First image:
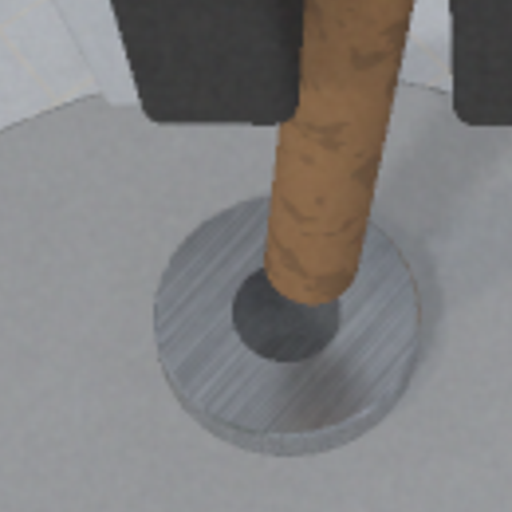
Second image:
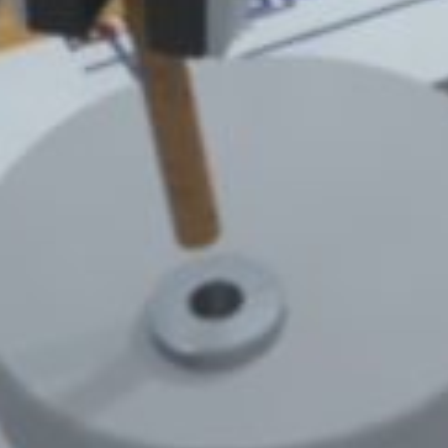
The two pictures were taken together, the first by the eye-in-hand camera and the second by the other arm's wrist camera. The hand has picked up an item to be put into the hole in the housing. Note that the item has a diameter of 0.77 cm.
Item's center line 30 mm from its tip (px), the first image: (340, 81)
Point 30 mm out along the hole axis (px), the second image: (202, 169)
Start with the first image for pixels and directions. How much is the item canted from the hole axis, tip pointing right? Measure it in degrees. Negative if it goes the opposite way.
-5
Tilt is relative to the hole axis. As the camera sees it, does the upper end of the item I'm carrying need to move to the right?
No
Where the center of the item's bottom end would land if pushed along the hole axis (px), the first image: (314, 327)
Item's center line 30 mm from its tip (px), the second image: (168, 94)
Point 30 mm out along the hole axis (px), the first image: (274, 154)
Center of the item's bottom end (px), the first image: (311, 261)
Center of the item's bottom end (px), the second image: (198, 234)
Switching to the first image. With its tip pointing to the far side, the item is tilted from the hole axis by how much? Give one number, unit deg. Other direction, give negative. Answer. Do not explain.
1
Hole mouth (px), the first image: (286, 311)
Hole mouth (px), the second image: (215, 300)
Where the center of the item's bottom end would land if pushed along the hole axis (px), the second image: (204, 292)
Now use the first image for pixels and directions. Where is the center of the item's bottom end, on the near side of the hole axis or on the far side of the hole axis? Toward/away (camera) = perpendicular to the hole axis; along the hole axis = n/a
Near side
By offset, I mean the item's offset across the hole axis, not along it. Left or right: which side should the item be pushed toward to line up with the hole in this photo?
left
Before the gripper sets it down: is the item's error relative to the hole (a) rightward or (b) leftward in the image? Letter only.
a
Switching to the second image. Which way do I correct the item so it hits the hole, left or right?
right
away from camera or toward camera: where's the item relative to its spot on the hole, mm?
away from camera, 2.2 mm
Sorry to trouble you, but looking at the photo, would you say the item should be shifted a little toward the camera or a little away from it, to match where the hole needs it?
toward
